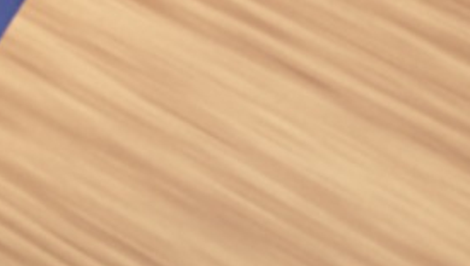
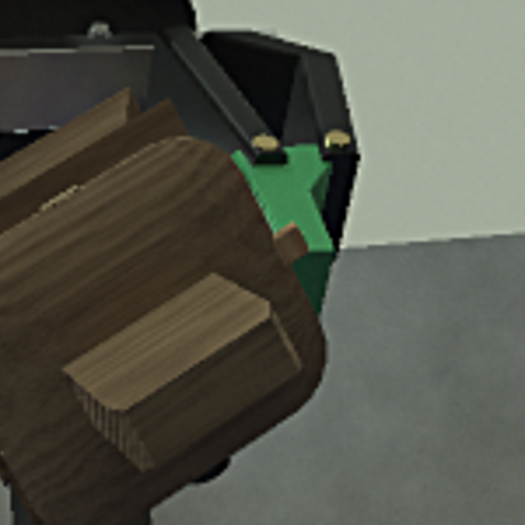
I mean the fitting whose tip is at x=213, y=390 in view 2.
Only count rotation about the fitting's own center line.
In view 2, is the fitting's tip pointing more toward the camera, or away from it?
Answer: toward
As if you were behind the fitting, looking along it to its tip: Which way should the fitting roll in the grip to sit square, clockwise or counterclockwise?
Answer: counterclockwise
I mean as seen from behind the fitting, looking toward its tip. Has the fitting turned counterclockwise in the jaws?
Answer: no
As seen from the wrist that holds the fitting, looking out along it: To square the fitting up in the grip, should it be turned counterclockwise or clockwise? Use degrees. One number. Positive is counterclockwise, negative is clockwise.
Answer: +27
